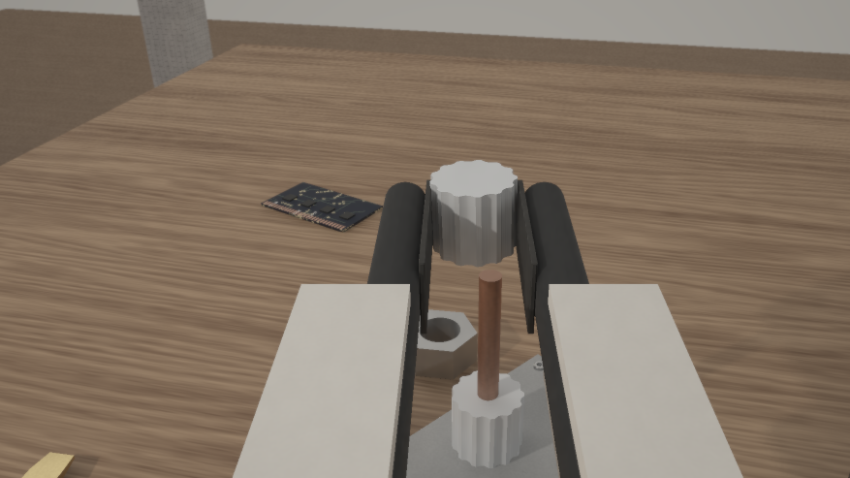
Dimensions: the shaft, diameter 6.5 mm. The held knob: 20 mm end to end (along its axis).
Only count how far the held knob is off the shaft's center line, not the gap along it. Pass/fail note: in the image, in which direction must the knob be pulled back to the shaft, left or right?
Right
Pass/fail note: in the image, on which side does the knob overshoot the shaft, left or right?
Left
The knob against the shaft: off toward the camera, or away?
toward the camera
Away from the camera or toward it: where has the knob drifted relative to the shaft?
Toward it
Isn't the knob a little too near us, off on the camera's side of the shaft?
Yes
